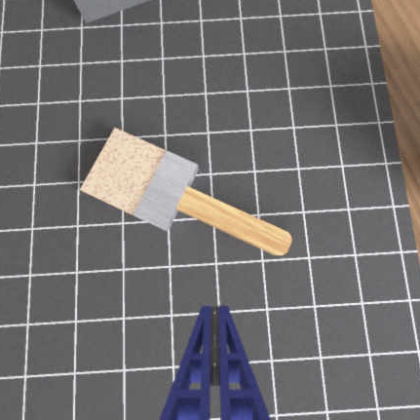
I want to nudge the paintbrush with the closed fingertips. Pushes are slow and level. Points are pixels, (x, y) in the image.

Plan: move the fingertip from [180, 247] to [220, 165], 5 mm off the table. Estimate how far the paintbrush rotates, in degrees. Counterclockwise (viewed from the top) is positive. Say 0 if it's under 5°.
37
